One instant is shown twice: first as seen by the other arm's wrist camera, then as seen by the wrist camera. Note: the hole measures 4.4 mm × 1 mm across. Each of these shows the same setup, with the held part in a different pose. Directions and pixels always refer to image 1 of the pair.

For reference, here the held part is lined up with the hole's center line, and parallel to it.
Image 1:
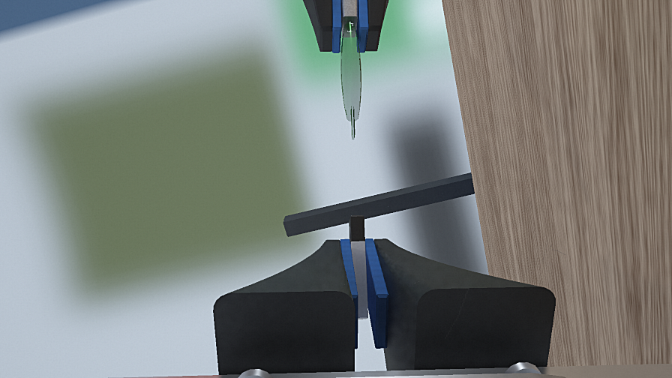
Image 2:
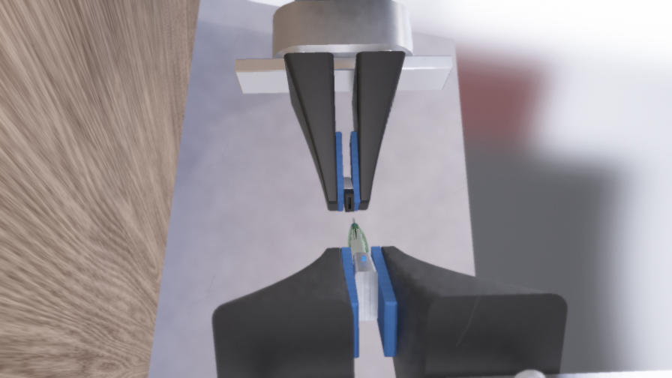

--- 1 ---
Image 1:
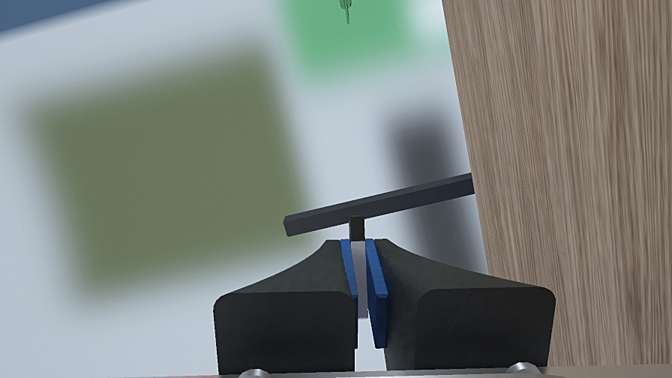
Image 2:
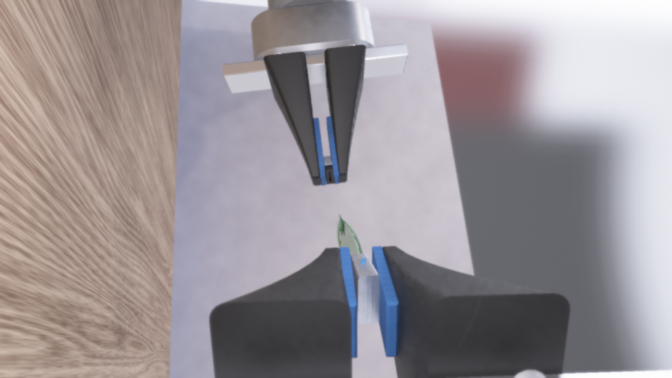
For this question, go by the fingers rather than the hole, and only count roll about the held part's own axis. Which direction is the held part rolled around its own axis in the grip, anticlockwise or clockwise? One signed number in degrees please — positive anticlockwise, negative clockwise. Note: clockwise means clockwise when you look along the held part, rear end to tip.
0

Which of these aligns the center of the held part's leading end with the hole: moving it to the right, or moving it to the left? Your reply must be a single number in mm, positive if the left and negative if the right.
-0.4

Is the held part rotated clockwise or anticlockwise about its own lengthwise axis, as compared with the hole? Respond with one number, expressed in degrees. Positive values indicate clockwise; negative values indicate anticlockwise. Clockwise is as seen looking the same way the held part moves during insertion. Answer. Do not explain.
5

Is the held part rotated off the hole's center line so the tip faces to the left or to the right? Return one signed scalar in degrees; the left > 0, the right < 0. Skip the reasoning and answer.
-4

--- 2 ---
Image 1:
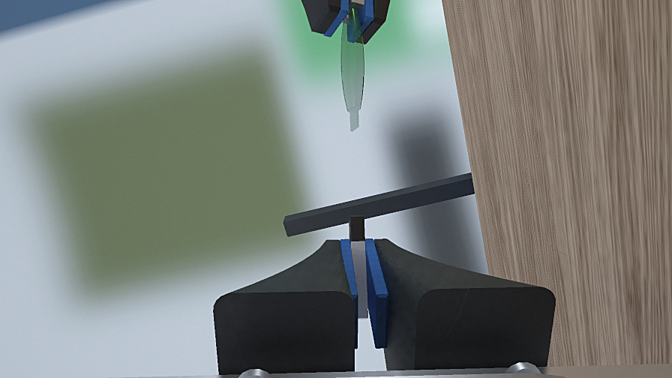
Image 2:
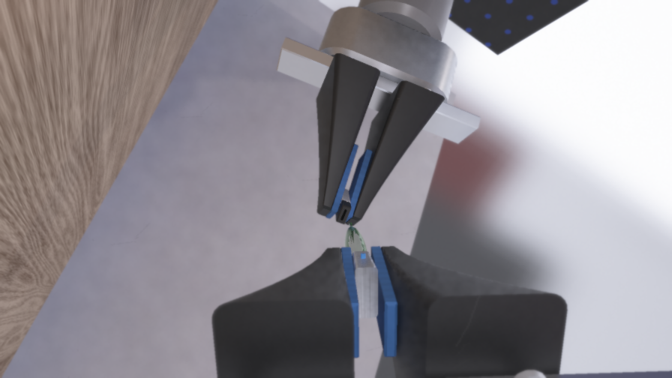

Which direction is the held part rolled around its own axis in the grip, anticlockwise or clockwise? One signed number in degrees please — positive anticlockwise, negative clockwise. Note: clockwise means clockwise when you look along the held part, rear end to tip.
0

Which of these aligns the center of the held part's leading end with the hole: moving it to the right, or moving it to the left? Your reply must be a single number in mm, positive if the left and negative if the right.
0.4

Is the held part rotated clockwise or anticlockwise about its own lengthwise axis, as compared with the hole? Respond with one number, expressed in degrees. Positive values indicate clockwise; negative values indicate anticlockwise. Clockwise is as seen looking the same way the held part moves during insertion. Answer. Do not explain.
-23

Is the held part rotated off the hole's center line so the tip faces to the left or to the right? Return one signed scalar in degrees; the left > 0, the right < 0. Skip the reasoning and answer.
0

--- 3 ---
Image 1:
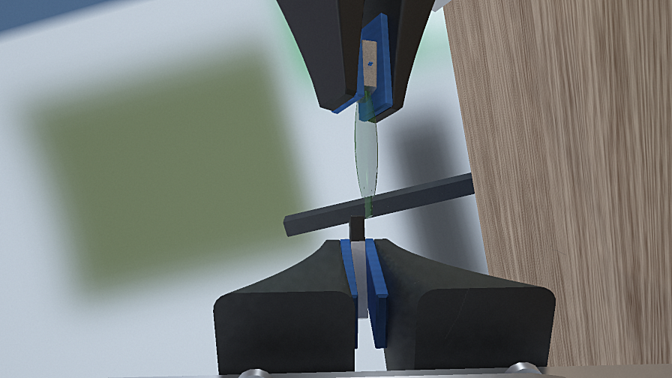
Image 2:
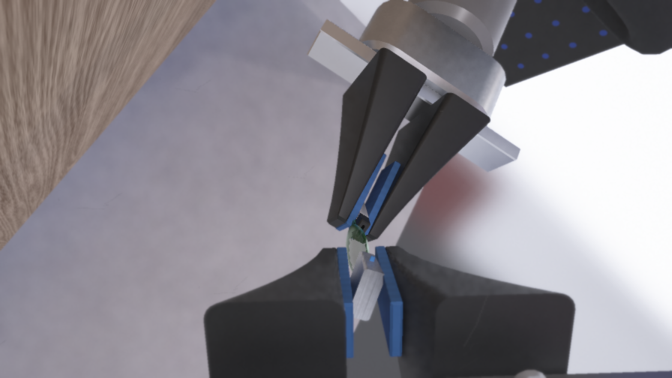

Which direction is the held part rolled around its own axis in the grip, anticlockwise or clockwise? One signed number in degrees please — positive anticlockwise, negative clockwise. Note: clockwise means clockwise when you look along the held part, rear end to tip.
-19

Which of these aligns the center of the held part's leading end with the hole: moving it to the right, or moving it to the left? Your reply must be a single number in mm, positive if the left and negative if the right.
3.2

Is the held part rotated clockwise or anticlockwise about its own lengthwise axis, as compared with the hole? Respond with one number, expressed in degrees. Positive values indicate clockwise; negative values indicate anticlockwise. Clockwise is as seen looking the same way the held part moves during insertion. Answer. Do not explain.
-14

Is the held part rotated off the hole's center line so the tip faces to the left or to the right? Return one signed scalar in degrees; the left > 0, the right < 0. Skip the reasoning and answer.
0

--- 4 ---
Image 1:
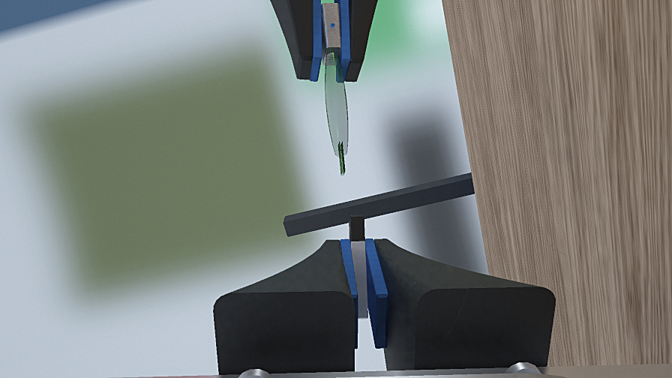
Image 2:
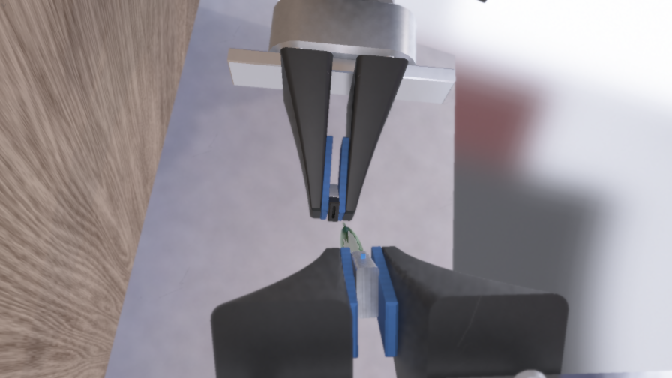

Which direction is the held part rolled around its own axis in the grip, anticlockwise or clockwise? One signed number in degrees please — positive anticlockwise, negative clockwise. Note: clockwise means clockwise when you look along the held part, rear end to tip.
0

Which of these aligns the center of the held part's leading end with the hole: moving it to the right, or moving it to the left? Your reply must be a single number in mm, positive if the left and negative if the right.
-2.9

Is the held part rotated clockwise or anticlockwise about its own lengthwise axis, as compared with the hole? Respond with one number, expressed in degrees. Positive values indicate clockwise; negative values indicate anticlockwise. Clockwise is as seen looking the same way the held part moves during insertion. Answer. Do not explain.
-6

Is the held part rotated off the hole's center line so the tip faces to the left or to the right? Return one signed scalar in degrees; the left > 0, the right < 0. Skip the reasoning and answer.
-4
